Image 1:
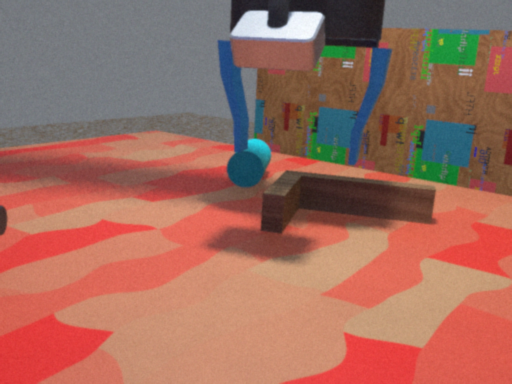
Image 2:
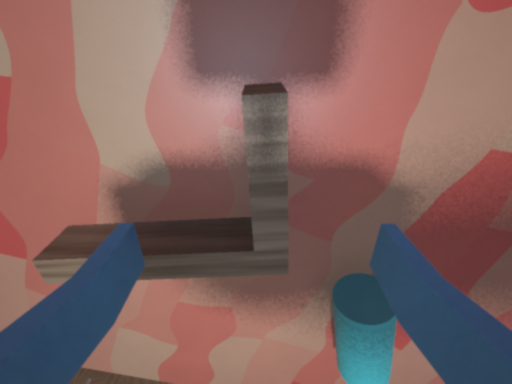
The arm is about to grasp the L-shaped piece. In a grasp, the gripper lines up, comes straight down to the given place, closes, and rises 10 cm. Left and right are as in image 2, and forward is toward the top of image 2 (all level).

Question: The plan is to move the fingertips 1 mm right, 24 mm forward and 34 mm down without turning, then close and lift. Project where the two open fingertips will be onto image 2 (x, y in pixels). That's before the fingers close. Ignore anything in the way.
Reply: [160, 155] and [360, 155]

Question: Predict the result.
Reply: It's held firmly, and lifts cleanly.
